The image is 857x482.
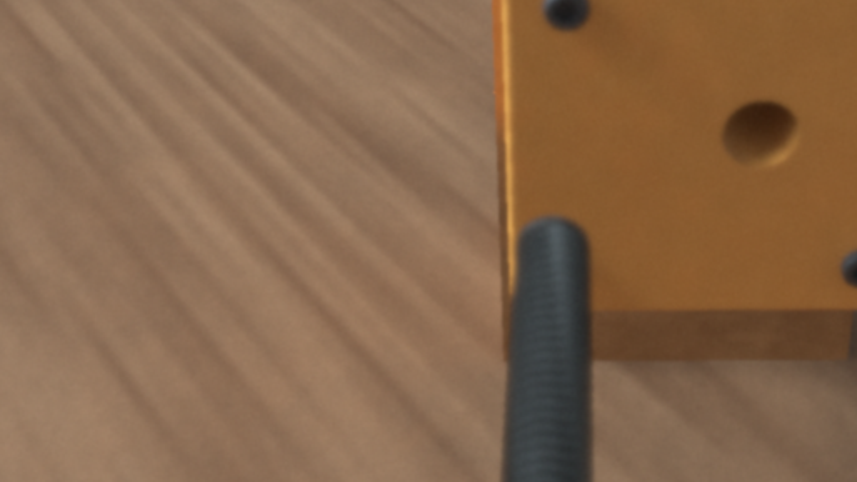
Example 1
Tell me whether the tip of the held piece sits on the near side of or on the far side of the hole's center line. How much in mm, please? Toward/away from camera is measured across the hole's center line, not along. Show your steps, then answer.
Tip at [553, 245], hole at [760, 134]
Gap along the axis ≈ 22.4 mm
Pushed straight in, it lands at [553, 100]
Its miss has a component of 56.2 px to the near side
Scale that way ≈ 9.59 px/mm
Offset = 56.2 / 9.59 = 5.9 mm
=> Near side, 5.9 mm
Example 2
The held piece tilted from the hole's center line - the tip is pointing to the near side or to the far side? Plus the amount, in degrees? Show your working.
If it were straight, the held piece would be seen about 35° from end-on
It's seen about 34° from end-on
Its rear end leans 35 - 34 = 1° to the near side, so its tip points to the far side
=> Far side, 1 degree
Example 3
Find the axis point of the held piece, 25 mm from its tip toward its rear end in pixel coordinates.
[547, 463]
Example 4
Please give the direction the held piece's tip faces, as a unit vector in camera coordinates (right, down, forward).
[-0.01, -0.57, 0.82]
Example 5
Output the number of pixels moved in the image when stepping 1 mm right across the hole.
11.1
